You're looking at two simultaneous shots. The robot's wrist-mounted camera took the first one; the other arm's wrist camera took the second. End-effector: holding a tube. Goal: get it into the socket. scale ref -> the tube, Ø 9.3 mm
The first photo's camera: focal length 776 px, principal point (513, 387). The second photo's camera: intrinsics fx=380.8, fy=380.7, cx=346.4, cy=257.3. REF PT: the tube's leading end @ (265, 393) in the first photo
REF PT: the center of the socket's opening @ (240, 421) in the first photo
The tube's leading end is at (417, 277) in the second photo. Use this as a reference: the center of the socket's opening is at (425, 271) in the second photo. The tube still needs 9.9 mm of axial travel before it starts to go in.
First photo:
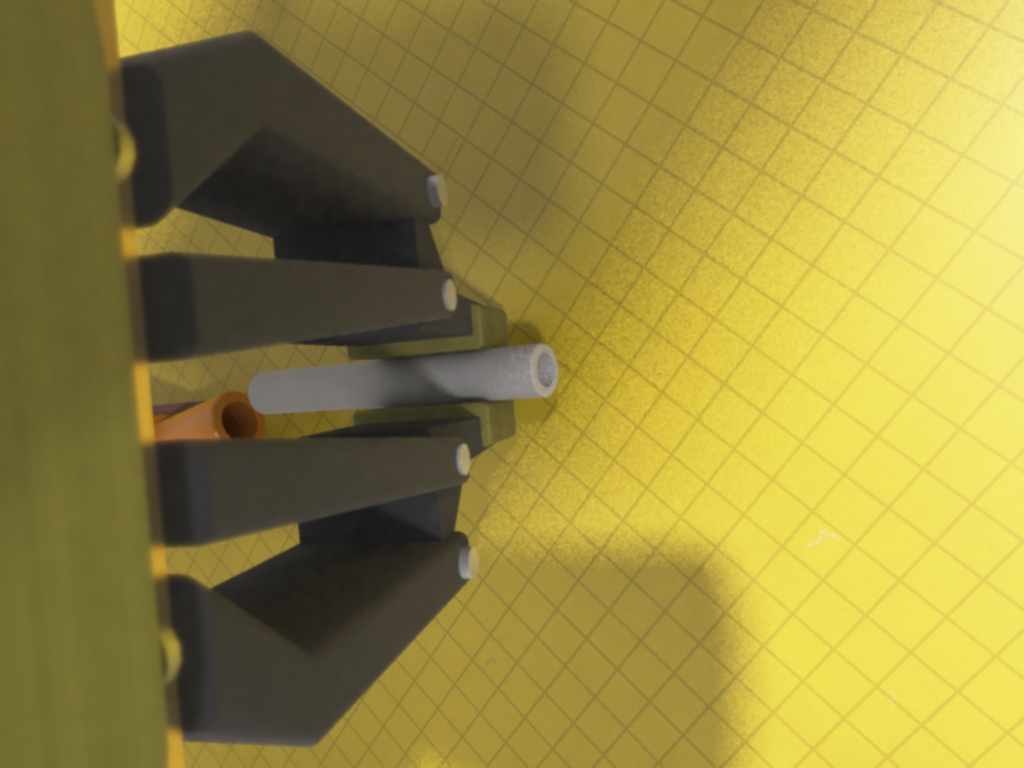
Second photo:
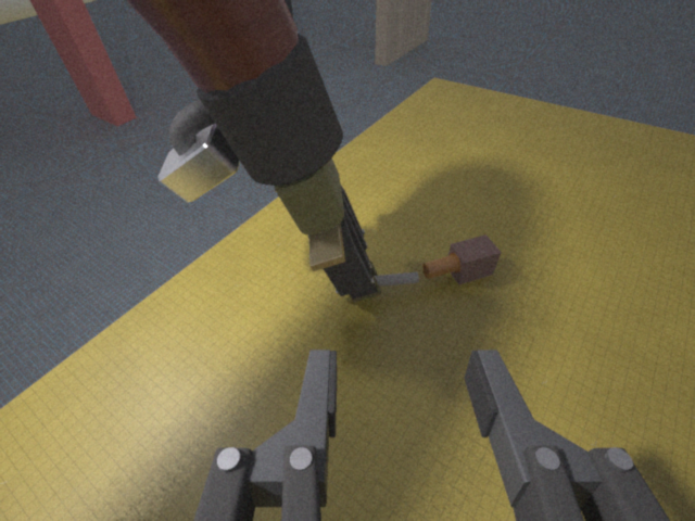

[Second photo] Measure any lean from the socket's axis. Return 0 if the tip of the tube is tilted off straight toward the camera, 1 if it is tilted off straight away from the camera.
0

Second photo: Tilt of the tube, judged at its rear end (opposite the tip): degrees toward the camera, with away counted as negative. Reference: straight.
-7°

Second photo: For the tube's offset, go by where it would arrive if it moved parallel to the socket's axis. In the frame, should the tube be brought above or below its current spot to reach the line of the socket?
Above

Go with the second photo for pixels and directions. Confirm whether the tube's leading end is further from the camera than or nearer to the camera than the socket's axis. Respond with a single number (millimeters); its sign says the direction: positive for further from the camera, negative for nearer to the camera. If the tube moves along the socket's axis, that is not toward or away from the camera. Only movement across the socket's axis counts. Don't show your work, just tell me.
-2.0

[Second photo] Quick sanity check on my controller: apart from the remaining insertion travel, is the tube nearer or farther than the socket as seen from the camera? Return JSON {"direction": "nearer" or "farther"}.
{"direction": "nearer"}

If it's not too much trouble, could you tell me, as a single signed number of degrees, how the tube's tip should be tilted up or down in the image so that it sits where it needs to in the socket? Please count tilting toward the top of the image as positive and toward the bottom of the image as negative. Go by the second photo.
+11°

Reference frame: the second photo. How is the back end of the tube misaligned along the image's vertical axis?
Tilted up
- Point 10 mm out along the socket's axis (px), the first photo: (268, 409)
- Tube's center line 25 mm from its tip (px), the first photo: (348, 386)
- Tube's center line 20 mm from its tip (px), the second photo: (394, 279)
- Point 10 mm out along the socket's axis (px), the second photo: (415, 274)
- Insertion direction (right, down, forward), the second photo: [0.95, -0.25, 0.19]
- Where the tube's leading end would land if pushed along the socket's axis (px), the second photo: (427, 274)
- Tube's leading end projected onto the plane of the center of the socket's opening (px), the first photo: (237, 405)

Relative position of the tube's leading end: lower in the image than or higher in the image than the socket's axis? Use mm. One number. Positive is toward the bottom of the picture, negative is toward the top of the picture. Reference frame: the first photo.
-3.6

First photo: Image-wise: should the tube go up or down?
Down
